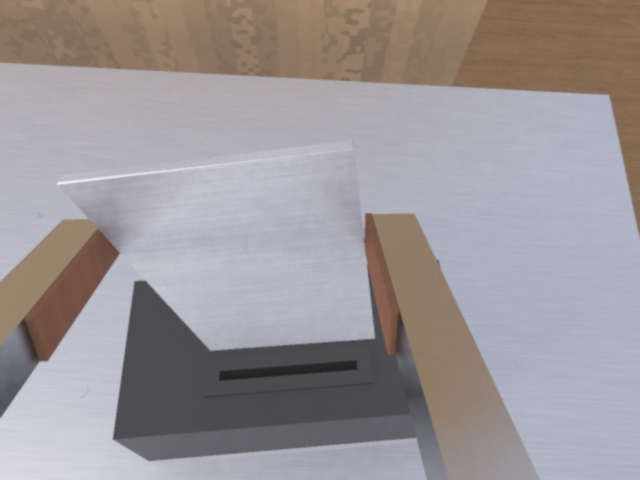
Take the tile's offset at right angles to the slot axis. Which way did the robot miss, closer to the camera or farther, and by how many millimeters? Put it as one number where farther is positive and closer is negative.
-5 mm
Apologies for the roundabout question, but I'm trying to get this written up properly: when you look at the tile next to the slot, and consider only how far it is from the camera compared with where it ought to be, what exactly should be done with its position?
Move it farther from the camera
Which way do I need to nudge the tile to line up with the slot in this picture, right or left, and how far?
Left, 2 mm
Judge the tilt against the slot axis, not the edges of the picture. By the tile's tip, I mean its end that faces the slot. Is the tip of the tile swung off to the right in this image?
Yes.
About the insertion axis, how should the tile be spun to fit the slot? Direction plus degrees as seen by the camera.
CCW 3°
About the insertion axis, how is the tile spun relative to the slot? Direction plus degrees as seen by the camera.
CW 3°
